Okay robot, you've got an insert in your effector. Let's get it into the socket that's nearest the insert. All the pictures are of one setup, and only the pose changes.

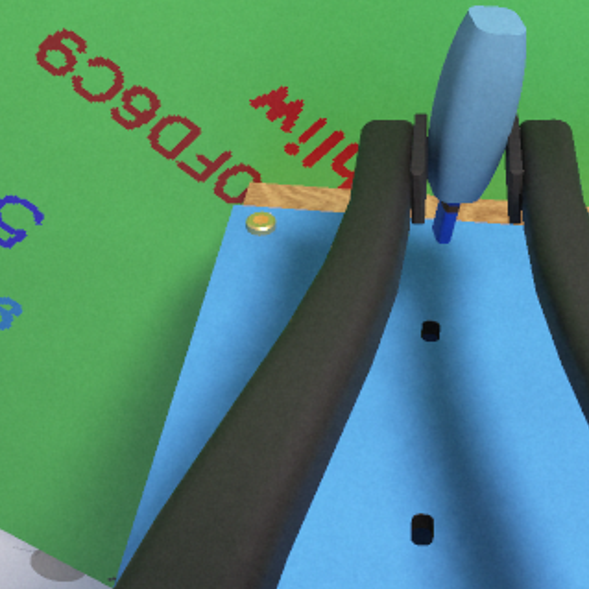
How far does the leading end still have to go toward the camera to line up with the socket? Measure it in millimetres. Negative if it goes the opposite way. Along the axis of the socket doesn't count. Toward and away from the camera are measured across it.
-3

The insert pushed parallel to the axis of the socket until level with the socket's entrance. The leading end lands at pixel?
[430, 344]

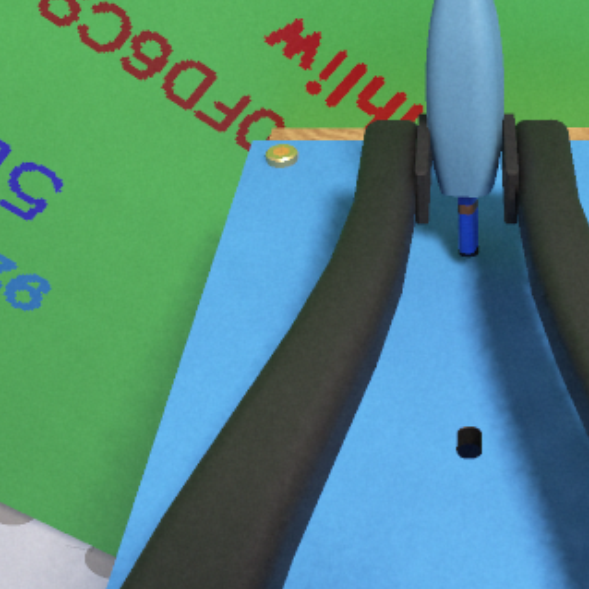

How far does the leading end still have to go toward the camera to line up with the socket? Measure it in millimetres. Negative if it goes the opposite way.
-4

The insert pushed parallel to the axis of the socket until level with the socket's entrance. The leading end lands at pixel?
[469, 263]

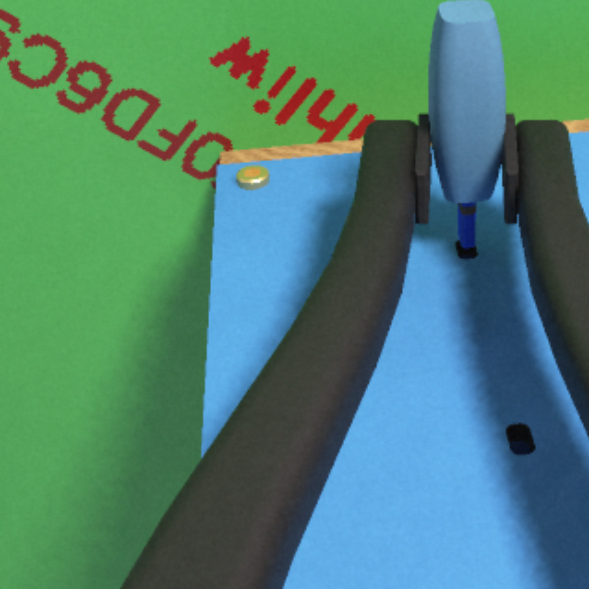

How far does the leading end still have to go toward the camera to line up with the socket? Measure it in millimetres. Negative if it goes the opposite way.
0

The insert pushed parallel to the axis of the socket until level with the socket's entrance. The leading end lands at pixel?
[466, 249]

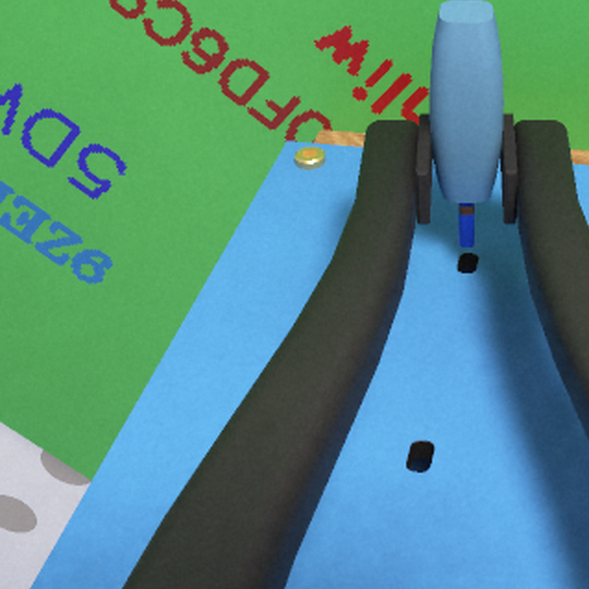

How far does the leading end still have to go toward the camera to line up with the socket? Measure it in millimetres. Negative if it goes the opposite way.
0

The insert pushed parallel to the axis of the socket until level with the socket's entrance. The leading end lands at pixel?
[466, 263]
